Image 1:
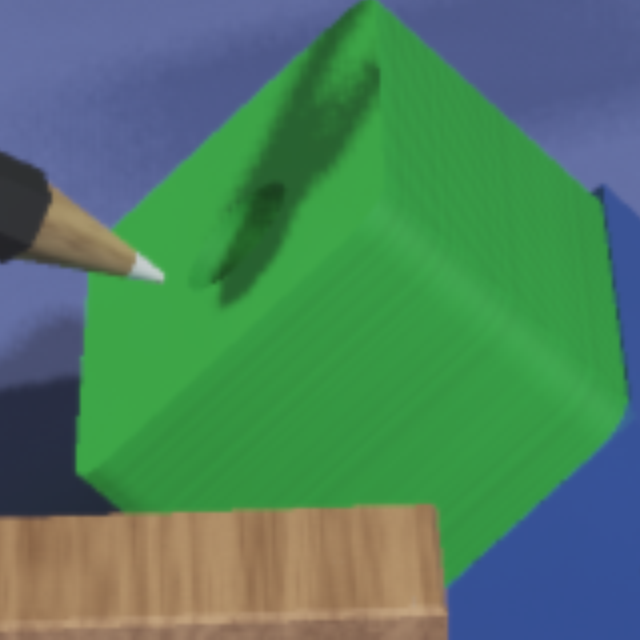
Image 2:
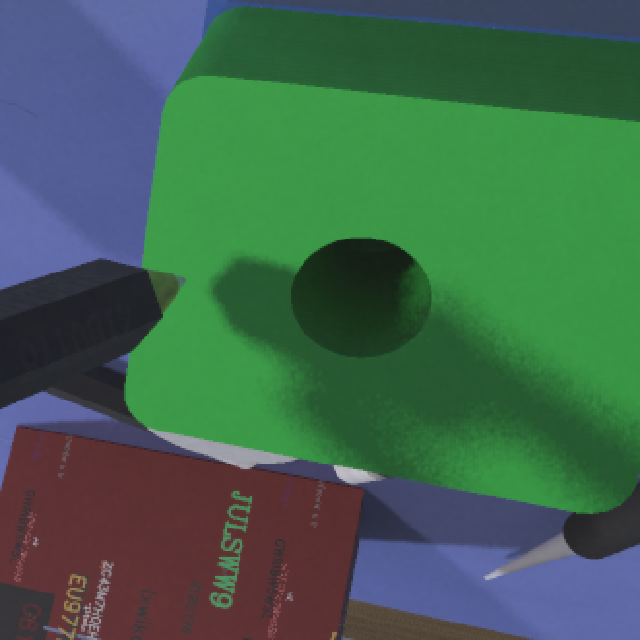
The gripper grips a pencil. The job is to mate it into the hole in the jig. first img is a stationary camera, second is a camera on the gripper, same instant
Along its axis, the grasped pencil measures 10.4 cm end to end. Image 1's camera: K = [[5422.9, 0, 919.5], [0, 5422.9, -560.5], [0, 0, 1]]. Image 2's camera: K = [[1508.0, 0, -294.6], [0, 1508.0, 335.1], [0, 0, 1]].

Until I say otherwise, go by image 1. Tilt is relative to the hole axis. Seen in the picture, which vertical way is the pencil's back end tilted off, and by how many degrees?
Down, 15°

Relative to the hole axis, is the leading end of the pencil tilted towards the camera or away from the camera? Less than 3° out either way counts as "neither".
away

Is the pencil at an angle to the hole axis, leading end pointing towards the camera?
no

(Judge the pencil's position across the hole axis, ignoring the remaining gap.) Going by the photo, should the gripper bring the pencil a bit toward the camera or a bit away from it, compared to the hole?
A bit away from the camera, 16 mm.

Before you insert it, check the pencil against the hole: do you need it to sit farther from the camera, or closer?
Farther

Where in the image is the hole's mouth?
(236, 235)

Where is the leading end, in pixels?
(161, 278)

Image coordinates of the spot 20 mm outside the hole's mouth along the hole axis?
(91, 108)

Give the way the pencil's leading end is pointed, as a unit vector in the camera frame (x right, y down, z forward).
[0.74, 0.44, 0.51]

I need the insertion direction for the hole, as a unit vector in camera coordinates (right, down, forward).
[0.68, 0.67, 0.30]

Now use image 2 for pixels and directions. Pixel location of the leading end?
(181, 280)

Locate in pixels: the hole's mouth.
(359, 298)

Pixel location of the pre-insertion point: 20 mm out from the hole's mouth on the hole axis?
(349, 377)

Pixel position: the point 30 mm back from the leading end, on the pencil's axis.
(51, 329)

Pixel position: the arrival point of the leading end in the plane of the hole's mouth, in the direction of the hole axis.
(192, 254)

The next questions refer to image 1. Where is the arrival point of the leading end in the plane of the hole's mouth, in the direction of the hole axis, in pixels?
(220, 330)

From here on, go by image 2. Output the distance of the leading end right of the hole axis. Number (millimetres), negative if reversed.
-18

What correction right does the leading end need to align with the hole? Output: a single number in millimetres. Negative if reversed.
18
